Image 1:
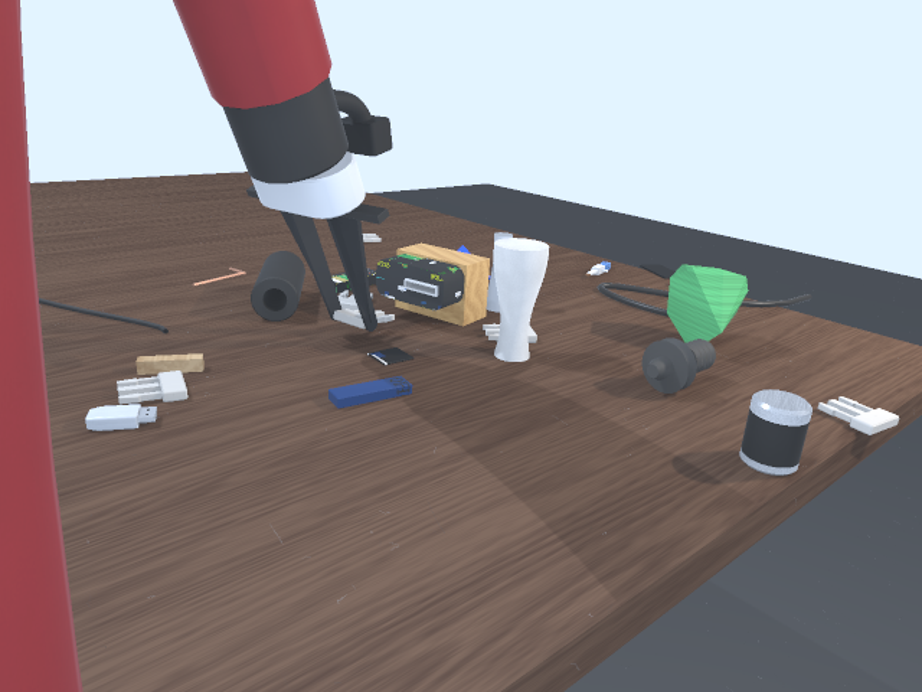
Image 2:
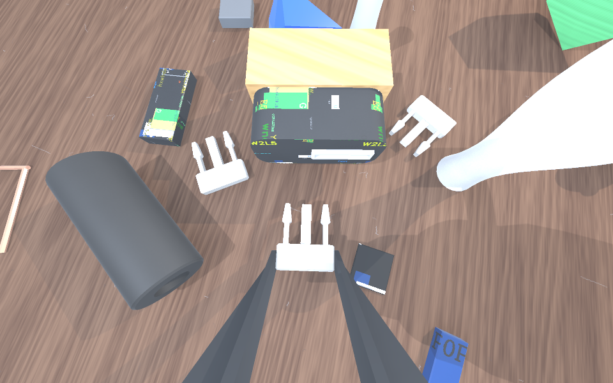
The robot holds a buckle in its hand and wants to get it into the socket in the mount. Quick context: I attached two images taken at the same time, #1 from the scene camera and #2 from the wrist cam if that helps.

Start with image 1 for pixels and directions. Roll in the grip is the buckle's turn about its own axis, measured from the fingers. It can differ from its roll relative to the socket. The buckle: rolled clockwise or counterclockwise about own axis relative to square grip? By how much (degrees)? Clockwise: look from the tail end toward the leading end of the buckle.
0°
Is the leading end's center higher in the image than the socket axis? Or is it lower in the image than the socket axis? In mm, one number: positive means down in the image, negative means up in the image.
10.1
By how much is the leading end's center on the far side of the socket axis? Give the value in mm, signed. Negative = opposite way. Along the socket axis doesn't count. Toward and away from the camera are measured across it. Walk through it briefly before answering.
Image 1: leading end at [382, 313], socket at [420, 287]
Image 2: leading end at [306, 204], socket at [341, 156]
Let g be the gap along the axis, d the offset away from image 1's camera, and s the offset downward in image 1
s ≈ 10.1 mm
In image 1 it looks 35.9 mm out along the axis: 0.65 g + 0.76 d - 0.01 s = 35.9
In image 2 it looks 28.7 mm out along the axis: 0.93 g + 0.1 d + 0.36 s = 28.7
Solving: g = 24.1 mm, d = 26.8 mm
=> 26.8
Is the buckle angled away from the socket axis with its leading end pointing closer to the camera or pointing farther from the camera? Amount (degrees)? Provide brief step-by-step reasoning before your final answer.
Leading end at [382, 313]
30 mm back along its center line: [356, 318]
If it were straight, that would be at [357, 322]
The difference has a component of 0.8 px closer to the camera
At about 0.9 px/mm, that's 0.8 / 0.9 = 0.9 mm
Its tail end leans asin(0.9 / 30) = 2° that way, so its leading end points farther from the camera
=> Farther, 2°
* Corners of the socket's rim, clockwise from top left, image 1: [405, 280], [435, 288], [434, 294], [405, 286]
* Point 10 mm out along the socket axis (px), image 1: [412, 290]
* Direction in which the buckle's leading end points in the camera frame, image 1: [0.58, -0.16, 0.80]
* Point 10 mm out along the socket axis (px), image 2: [342, 173]
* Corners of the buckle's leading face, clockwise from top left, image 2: [285, 203], [328, 204], [327, 206], [286, 205]
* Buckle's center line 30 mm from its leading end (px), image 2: [305, 254]
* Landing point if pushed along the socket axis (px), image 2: [307, 168]
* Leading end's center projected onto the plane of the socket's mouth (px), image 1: [401, 307]
